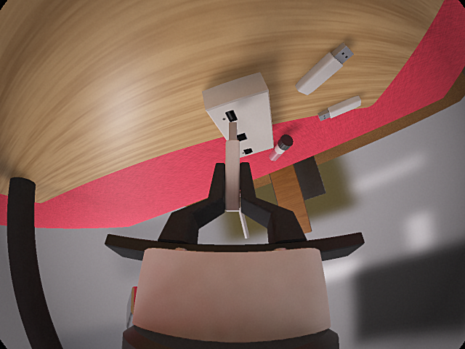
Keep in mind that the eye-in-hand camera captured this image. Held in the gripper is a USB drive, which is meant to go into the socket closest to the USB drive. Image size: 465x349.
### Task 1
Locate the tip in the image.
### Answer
(233, 127)

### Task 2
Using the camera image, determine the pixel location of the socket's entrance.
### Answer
(231, 116)

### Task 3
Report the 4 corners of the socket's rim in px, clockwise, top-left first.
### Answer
(225, 112), (232, 110), (237, 119), (230, 122)

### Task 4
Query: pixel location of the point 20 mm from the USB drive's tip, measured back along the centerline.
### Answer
(233, 157)

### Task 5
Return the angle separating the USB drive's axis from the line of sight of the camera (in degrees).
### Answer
60

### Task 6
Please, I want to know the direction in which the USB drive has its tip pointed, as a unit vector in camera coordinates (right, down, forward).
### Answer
[0.01, -0.97, 0.25]

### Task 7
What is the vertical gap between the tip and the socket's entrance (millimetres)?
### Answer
11.3

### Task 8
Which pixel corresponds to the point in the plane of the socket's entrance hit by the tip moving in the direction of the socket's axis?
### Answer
(229, 112)

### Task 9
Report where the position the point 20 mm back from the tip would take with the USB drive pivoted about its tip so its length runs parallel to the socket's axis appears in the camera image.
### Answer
(241, 156)

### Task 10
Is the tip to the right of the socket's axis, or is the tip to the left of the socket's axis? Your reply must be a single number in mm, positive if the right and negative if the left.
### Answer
-0.8

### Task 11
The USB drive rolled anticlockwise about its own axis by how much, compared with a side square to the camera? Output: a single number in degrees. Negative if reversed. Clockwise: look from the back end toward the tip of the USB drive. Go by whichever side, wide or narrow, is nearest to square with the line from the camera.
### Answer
2

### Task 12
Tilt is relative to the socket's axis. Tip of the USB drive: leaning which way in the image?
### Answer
Right

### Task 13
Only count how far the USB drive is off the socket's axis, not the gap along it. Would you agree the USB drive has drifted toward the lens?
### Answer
Yes

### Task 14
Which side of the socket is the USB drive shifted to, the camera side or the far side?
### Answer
The camera side, 4.9 mm.

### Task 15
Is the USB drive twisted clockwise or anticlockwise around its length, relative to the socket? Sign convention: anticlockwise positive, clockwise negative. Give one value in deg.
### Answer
-12

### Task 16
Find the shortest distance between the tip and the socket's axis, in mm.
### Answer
5.0
